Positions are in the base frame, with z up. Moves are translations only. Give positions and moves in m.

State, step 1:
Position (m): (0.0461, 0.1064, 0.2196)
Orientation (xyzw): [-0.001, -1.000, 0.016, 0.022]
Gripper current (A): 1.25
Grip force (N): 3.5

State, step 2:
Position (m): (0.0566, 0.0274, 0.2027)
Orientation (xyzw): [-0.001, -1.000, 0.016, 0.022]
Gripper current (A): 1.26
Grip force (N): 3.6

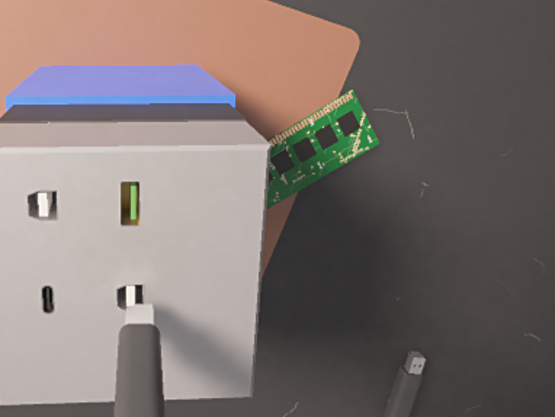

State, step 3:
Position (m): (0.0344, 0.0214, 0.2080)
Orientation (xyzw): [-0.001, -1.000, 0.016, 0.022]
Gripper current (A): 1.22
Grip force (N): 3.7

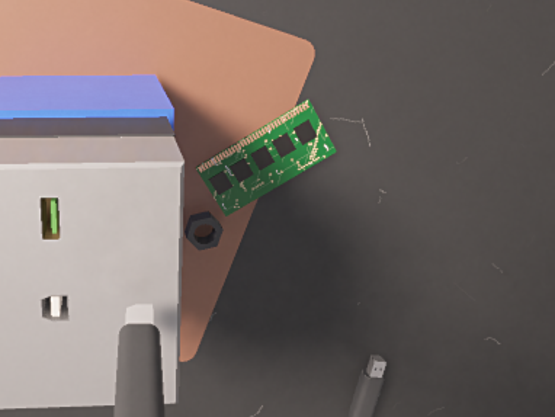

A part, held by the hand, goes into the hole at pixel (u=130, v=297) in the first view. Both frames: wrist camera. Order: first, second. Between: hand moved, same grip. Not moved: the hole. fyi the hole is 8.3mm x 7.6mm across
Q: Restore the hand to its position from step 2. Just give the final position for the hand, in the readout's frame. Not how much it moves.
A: (0.0566, 0.0274, 0.2027)
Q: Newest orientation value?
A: [-0.001, -1.000, 0.016, 0.022]
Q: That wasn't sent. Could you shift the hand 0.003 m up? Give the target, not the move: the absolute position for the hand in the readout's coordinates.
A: (0.0344, 0.0214, 0.2110)
